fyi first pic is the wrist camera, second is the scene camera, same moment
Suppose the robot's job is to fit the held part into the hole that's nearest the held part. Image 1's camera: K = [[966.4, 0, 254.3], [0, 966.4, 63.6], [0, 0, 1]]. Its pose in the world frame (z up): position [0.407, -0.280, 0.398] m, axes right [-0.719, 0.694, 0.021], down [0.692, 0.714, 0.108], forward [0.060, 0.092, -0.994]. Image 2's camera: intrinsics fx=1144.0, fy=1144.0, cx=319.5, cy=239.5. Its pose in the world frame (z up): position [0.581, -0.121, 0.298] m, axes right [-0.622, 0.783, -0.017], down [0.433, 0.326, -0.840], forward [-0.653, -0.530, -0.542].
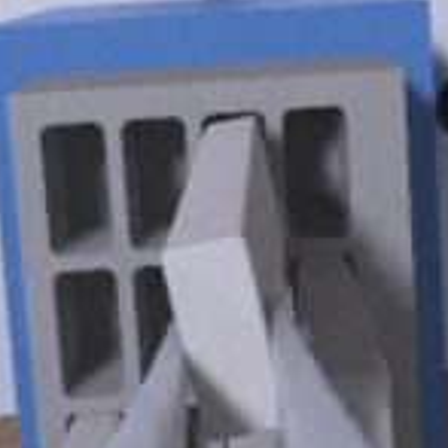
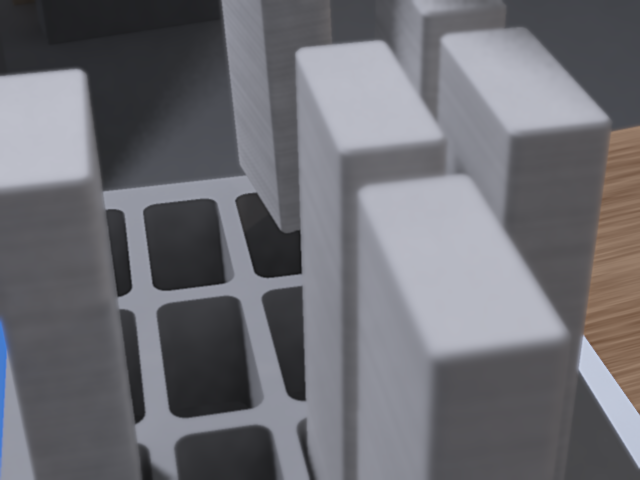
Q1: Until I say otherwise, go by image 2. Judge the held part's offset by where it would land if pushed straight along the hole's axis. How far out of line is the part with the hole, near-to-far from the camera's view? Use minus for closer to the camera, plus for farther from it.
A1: +1.6 mm
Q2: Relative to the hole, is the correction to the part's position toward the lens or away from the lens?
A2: Toward the lens
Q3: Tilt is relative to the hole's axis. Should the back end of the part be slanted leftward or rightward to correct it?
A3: It should be slanted rightward.
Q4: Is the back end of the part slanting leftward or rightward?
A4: It slants leftward.
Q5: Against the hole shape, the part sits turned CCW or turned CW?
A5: CCW
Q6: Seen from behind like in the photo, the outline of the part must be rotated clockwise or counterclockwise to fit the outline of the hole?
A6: clockwise
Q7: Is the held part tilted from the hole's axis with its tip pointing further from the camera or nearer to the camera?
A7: further
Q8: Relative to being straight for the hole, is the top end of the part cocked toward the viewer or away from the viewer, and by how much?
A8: Toward the viewer, 1.7°
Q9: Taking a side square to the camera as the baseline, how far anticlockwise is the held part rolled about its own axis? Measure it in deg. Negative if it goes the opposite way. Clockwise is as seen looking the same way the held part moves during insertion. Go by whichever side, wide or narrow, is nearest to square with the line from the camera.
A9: 16.5
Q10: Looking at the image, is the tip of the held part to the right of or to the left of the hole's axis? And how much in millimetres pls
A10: 1.5 mm right
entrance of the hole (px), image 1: [237, 178]
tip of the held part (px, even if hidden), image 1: [244, 180]
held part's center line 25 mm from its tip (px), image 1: [240, 212]
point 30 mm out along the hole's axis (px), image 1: [237, 212]
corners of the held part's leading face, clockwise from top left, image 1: [207, 127], [254, 117], [281, 232], [234, 242]
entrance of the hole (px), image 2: [282, 230]
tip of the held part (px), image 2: [288, 190]
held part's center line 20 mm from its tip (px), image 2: [280, 96]
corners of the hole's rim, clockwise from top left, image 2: [233, 194], [305, 186], [336, 269], [256, 280]
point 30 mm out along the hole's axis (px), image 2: [276, 87]
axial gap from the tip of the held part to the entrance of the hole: 7.8 mm
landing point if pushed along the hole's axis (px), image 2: [289, 225]
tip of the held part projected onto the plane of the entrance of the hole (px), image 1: [244, 172]
